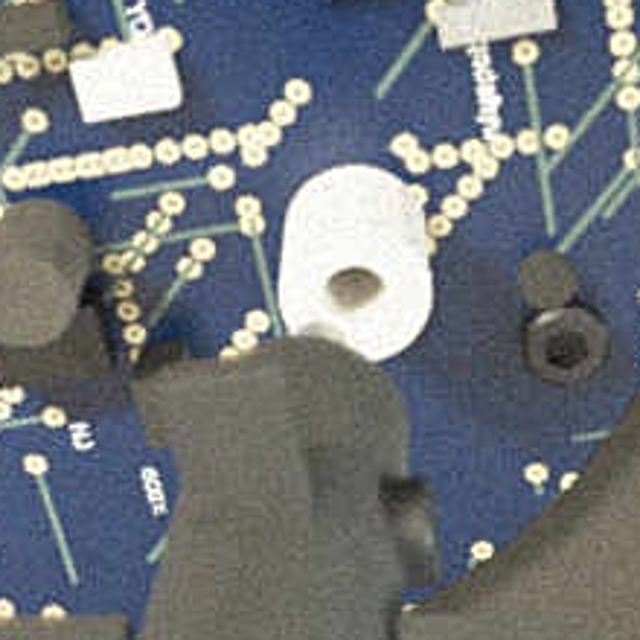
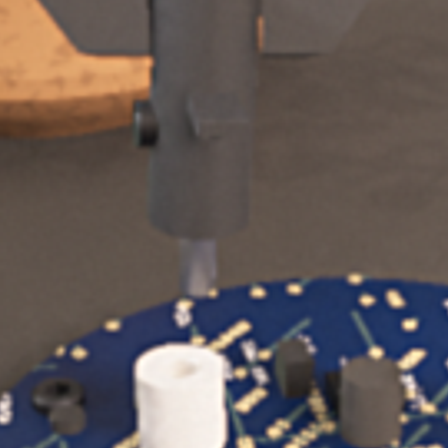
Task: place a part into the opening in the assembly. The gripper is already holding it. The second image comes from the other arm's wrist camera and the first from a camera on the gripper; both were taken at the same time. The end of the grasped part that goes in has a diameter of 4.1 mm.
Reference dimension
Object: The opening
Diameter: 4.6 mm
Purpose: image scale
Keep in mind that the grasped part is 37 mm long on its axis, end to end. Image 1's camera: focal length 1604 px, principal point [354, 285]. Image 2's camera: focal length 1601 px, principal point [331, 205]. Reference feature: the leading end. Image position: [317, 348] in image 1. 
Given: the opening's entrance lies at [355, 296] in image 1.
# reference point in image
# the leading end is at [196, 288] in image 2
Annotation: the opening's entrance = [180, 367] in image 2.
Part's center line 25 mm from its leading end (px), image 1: [278, 598]
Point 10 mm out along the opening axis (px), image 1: [353, 371]
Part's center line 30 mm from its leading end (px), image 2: [204, 42]
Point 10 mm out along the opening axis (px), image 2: [178, 293]
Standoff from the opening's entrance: 12 mm
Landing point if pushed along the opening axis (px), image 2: [197, 379]
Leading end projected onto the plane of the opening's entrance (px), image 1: [322, 259]

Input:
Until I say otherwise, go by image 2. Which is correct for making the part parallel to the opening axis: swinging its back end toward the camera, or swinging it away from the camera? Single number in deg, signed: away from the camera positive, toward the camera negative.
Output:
2.3

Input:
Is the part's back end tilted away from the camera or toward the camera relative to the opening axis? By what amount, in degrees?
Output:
Toward, 2.3°

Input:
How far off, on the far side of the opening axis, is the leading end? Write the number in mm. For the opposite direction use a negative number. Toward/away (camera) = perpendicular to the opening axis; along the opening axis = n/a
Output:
-3

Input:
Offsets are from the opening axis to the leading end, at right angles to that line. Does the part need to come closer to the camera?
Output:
No.

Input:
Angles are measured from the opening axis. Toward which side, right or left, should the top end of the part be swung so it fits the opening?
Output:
left

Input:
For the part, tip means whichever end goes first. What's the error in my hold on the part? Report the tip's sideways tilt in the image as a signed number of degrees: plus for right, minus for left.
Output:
-2.3°
